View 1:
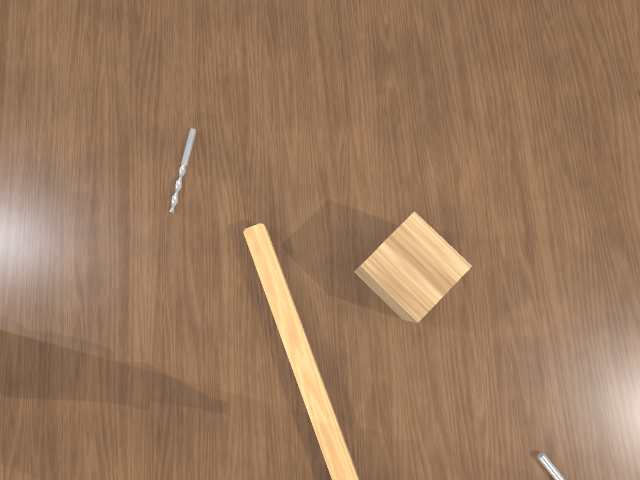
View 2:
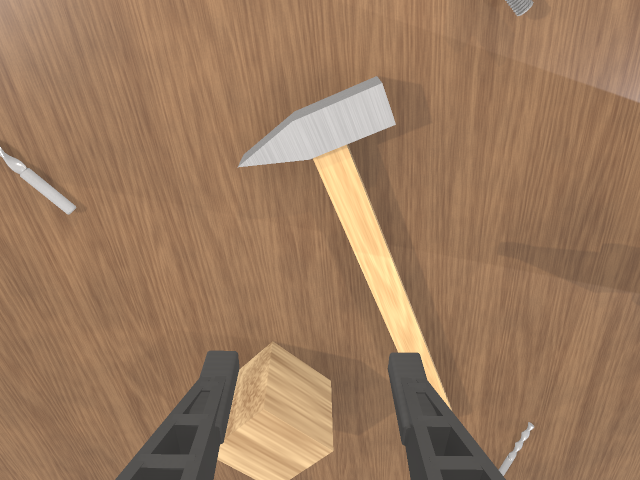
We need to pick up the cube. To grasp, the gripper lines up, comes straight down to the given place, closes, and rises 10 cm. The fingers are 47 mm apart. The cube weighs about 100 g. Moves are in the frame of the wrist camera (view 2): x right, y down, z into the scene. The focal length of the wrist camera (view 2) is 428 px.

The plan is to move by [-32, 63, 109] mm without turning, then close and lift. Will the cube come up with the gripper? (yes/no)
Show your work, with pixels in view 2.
Open fingertips: [218, 416] and [301, 417]
Their height above the table: 59 mm
Way in: clear.
Between the pads: nothing. They close 3 mm short of it.
Answer: no

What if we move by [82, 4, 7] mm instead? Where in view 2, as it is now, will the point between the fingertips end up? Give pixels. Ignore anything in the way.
[562, 366]

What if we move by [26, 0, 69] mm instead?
[370, 319]

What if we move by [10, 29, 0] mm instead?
[345, 453]
